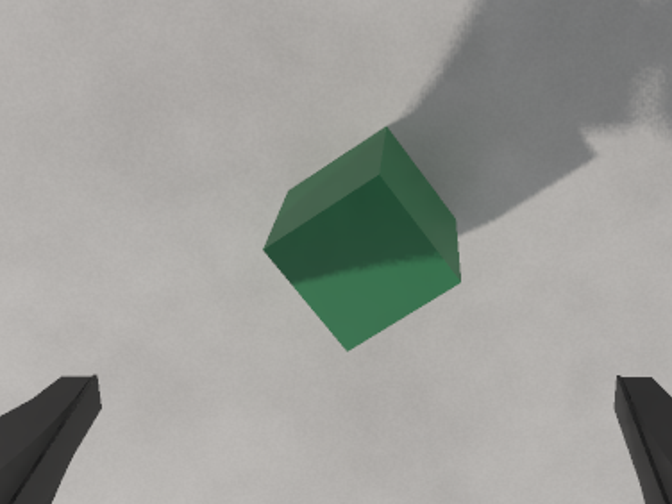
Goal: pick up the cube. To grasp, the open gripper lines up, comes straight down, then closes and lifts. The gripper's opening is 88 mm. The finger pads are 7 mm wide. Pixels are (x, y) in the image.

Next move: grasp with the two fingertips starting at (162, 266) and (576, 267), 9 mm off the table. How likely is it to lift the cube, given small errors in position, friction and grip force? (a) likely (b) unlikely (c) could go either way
c
